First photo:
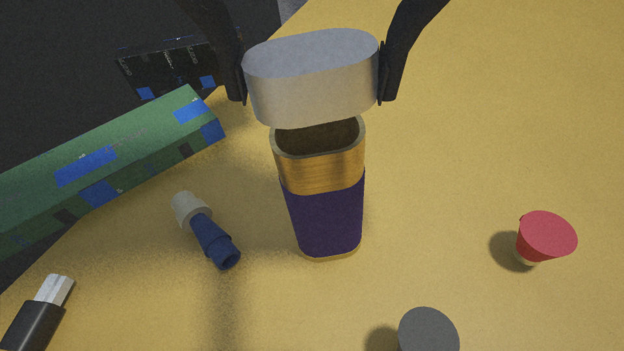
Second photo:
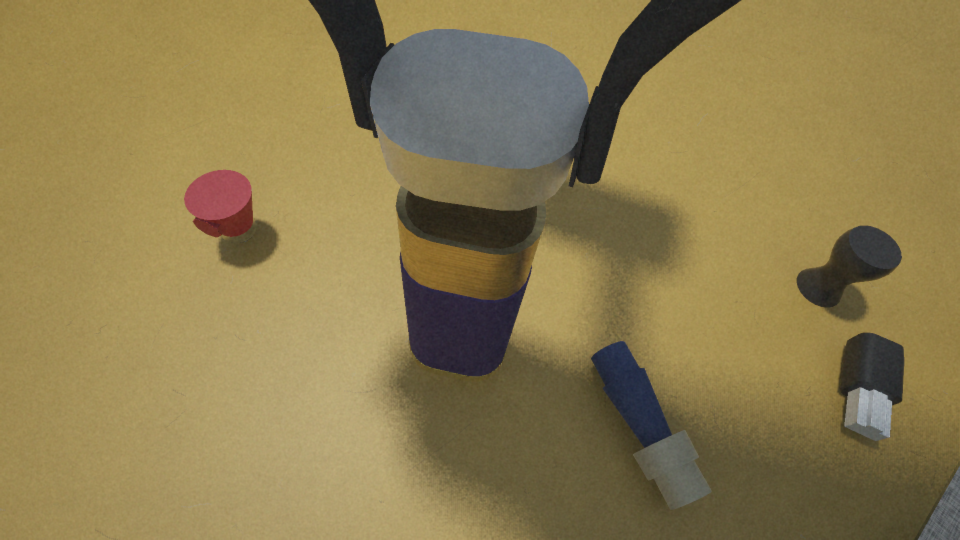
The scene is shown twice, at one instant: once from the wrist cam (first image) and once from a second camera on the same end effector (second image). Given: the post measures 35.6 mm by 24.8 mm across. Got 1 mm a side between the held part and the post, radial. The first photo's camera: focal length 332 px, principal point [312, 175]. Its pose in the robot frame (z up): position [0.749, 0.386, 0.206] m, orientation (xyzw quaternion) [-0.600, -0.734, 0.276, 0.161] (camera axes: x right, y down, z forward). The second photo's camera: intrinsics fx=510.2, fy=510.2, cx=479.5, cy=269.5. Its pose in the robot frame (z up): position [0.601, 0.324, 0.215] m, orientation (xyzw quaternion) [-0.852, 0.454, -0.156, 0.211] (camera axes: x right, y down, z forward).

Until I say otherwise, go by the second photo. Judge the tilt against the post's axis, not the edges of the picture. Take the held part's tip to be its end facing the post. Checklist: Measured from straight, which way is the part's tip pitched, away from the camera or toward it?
The tip is pitched 10.1° away from the camera.
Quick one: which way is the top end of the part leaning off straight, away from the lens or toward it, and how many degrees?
Toward the lens, 10.1°
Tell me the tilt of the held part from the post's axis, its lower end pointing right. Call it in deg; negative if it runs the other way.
+1.5
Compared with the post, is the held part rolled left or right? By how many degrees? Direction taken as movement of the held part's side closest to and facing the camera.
3.6° right
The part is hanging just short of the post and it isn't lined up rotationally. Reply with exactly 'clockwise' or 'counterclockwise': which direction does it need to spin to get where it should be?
clockwise
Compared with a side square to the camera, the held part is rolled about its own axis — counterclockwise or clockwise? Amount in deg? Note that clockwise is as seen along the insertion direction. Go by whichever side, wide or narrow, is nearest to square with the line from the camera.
5.7° clockwise
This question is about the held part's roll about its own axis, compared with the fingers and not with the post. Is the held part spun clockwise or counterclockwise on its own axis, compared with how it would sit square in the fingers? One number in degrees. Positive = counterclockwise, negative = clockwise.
+10.7
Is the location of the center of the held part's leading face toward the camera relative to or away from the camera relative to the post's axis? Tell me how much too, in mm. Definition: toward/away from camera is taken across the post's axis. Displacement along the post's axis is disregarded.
2.9 mm away
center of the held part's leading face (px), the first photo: [314, 99]
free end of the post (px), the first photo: [316, 130]
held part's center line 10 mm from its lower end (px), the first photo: [311, 70]
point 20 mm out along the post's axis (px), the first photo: [311, 86]
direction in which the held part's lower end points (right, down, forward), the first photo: [0.12, 0.73, 0.68]
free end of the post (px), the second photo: [471, 205]
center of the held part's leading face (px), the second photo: [477, 145]
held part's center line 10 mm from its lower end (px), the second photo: [479, 116]
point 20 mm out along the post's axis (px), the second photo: [477, 145]
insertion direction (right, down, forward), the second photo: [-0.07, 0.50, 0.86]
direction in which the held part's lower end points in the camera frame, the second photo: [-0.04, 0.34, 0.94]
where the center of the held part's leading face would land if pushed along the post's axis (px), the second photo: [472, 195]
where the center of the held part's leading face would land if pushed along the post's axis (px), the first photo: [318, 135]
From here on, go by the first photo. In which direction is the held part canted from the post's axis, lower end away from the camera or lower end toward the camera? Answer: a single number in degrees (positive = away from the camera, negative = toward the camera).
-10.2
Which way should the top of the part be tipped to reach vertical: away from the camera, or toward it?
toward
